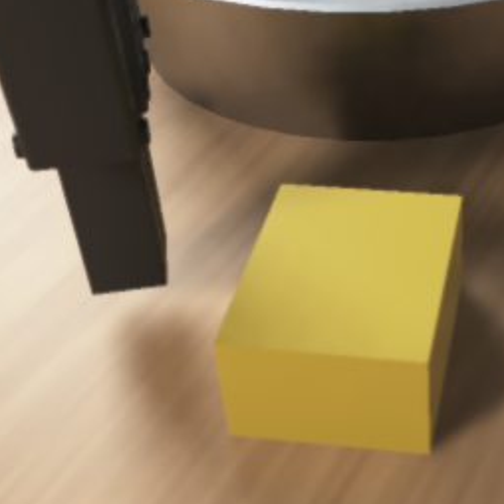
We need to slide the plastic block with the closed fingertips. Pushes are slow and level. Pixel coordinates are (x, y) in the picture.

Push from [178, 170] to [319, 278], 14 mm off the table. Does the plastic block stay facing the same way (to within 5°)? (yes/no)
no
